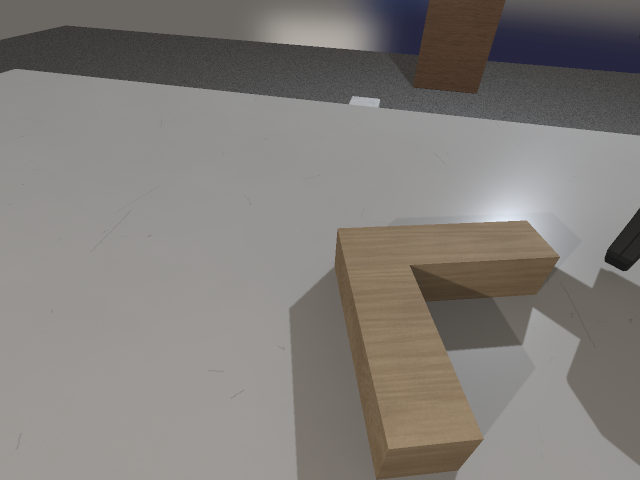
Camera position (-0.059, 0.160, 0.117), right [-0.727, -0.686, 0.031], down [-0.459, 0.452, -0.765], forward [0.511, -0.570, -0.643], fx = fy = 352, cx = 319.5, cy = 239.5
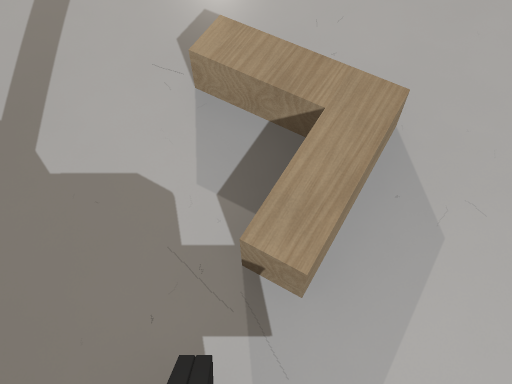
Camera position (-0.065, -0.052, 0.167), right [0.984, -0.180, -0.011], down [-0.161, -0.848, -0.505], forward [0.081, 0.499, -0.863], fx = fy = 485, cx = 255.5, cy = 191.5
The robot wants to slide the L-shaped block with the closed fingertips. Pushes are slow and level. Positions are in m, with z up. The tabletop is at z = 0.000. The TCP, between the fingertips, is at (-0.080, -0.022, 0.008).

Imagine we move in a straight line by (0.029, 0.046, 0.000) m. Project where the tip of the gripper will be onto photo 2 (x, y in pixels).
(261, 229)

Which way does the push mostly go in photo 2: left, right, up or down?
up

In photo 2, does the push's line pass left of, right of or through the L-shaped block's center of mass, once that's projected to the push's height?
Through it

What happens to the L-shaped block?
It slides along with almost no turn.

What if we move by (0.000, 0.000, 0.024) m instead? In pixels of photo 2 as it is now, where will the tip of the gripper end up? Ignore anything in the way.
(187, 361)

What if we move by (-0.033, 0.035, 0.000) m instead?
(89, 287)
